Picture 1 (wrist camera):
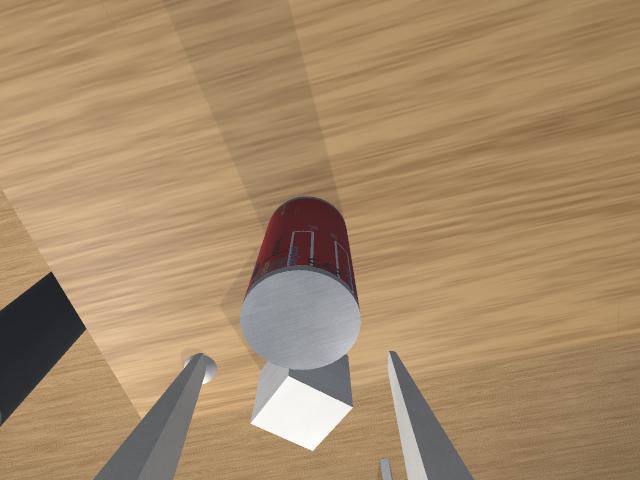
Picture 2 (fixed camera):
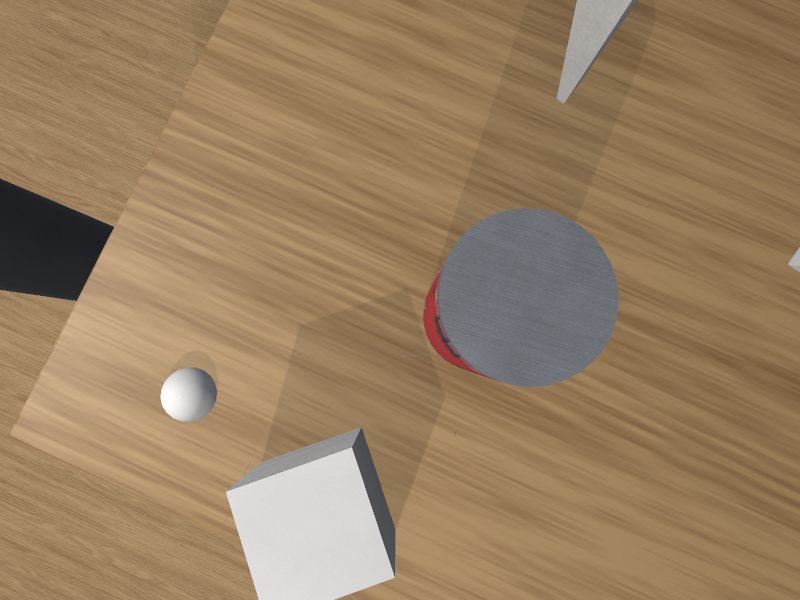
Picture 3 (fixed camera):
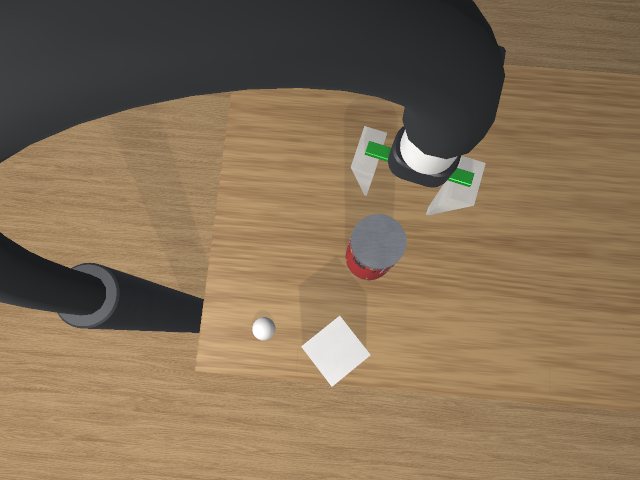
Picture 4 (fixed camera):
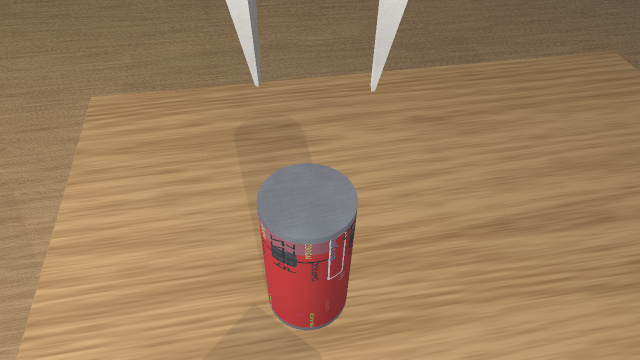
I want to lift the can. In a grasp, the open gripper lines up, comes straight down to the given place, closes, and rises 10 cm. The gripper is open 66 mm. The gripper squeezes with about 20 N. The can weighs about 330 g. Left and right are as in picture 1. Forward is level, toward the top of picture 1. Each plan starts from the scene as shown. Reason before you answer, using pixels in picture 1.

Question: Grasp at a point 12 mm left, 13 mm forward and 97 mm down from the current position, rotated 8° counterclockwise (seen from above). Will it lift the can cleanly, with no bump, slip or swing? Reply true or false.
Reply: Open fingertips: (227, 232) and (340, 215)
Their height above the table: 90 mm
Way in: clear.
Between the pads: nothing. They close 9 mm to the side of it.
Answer: false

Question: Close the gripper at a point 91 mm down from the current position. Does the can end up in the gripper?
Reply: Open fingertips: (247, 250) and (362, 249)
Their height above the table: 96 mm
Way in: clear.
The fingers overlap it by 26 mm from their tips.
They meet a corner or a slope.
That's too steep for friction to hold.
Answer: No
